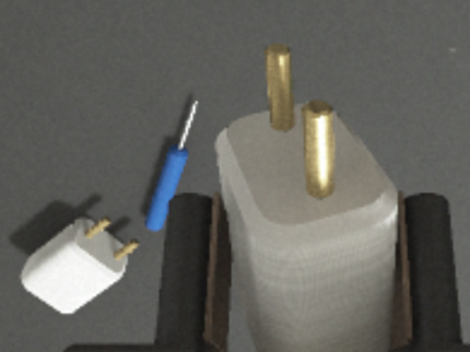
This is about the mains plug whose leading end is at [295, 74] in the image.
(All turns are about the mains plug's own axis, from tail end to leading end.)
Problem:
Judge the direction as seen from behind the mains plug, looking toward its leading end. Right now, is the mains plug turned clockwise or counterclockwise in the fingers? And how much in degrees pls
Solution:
clockwise, 20 degrees
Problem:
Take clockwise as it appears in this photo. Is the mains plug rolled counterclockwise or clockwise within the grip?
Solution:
counterclockwise
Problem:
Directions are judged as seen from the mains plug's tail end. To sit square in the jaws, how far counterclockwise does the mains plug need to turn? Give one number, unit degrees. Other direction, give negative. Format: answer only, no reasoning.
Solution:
20
